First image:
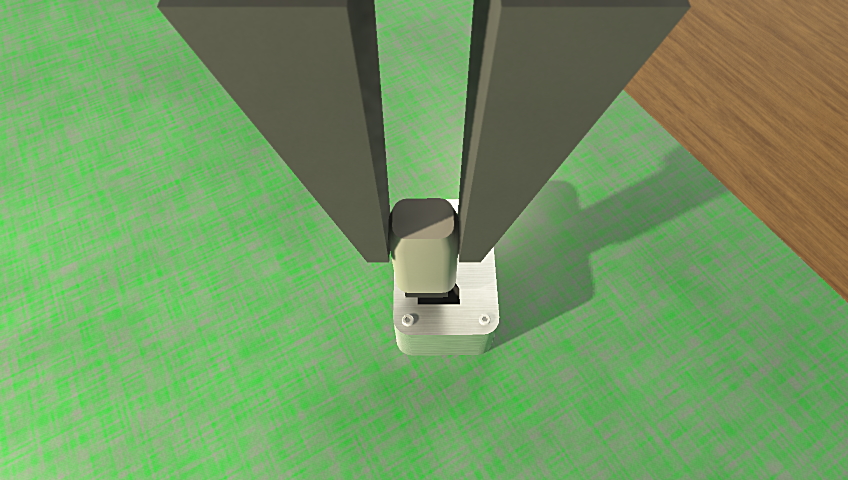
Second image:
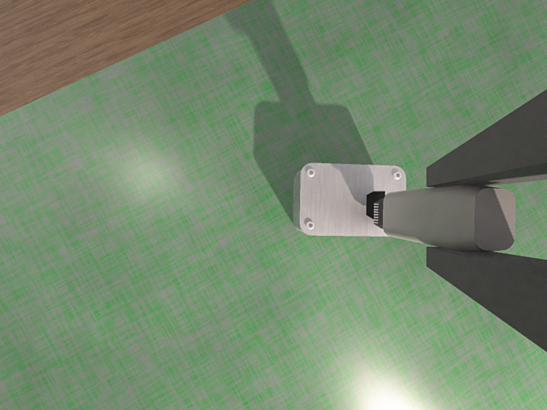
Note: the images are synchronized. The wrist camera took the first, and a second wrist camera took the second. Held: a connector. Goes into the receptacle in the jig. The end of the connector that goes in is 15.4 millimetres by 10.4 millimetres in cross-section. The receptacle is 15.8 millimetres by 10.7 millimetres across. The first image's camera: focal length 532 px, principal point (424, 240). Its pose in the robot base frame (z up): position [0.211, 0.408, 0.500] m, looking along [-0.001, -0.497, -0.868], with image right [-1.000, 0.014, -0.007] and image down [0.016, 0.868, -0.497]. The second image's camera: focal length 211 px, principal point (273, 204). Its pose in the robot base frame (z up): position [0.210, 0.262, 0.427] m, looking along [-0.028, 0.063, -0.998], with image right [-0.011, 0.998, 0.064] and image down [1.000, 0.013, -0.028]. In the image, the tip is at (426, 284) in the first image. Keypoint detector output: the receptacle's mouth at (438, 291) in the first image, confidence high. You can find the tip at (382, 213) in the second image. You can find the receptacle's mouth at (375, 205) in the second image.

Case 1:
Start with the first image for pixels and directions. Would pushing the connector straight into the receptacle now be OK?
No. Swing the connector's back end 3.1° away from the camera, pivoting on its tip. Move the connector 0.0044 m right. Then guide it straight in.
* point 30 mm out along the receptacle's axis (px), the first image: (440, 253)
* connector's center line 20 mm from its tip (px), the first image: (425, 261)
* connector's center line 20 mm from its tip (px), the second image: (412, 215)
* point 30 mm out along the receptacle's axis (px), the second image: (416, 203)
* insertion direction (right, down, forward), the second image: [-0.06, 0.03, 1.00]
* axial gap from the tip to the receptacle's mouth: 0.0066 m
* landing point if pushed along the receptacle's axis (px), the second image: (375, 213)
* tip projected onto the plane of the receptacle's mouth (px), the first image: (426, 291)
